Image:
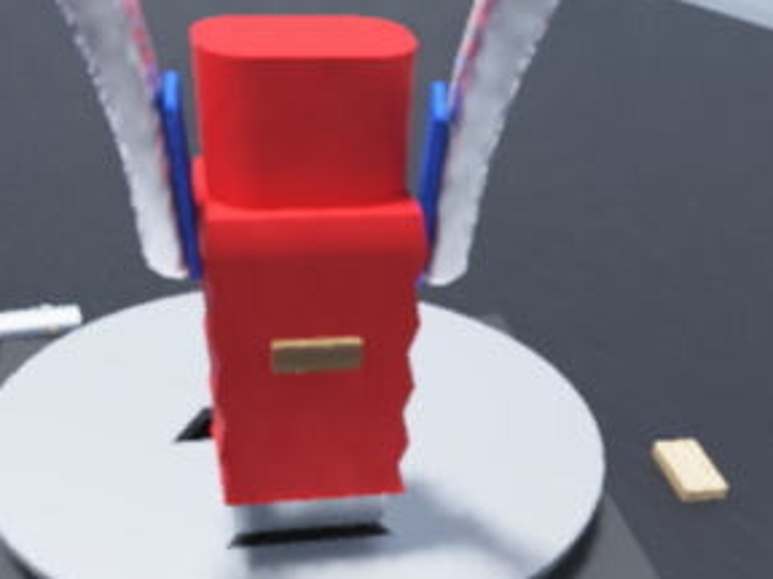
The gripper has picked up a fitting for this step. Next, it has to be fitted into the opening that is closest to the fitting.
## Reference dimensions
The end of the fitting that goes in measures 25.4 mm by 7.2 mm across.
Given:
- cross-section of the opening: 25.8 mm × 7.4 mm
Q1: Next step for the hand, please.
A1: It's lined up and straight, so push it straight in.
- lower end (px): (306, 514)
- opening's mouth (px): (306, 524)
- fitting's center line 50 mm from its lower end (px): (304, 188)
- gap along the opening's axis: 2.1 mm
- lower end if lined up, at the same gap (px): (306, 514)
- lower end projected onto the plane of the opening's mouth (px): (306, 524)
